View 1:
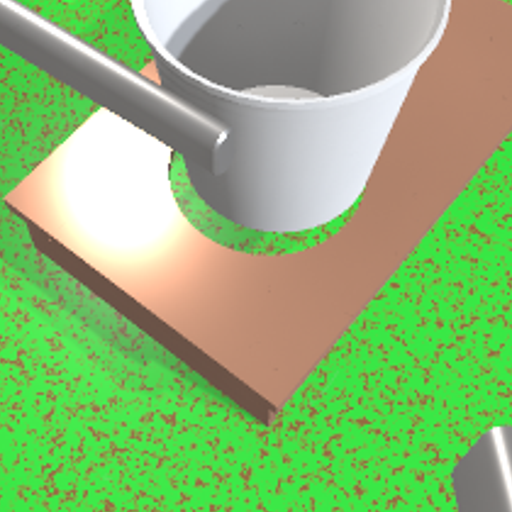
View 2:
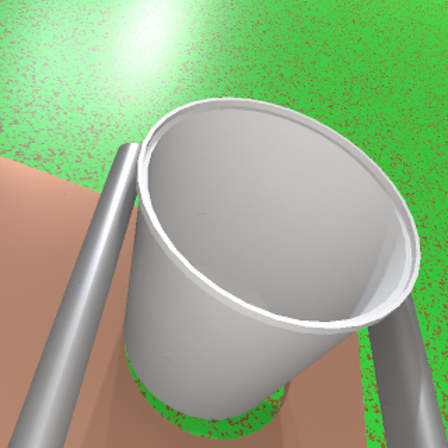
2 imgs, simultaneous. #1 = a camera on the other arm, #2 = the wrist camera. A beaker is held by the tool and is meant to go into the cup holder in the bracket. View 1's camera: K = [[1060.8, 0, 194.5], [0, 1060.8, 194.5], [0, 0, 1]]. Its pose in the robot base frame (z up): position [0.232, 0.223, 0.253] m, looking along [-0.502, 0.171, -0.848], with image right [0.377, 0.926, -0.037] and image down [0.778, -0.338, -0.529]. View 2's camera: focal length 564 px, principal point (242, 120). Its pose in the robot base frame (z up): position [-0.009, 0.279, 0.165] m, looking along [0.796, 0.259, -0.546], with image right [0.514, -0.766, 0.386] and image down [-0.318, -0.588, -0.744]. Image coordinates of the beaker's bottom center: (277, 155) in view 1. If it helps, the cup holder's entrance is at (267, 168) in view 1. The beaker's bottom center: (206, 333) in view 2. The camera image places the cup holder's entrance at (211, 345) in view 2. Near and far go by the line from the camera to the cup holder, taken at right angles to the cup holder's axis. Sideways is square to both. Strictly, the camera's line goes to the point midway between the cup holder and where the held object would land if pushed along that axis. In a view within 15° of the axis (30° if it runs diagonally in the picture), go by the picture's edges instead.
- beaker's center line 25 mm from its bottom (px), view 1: (281, 90)
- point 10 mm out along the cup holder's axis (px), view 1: (268, 146)
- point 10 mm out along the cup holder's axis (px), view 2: (224, 326)
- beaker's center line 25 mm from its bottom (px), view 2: (234, 282)
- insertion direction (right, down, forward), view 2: [-0.39, 0.74, 0.55]
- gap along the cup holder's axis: 3.3 mm
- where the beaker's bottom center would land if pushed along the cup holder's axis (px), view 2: (202, 339)
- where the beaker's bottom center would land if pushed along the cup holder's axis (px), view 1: (277, 162)
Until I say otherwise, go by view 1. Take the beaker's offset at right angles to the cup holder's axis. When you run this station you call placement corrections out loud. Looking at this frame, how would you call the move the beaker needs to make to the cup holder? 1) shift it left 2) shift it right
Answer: 1
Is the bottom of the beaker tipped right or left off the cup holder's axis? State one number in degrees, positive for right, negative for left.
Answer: -1
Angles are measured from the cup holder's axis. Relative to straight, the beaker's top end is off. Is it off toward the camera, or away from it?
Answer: away
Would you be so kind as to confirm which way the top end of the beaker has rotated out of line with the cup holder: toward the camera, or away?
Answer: Away
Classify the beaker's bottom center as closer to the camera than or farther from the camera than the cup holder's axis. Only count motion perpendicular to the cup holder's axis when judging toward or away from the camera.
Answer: farther
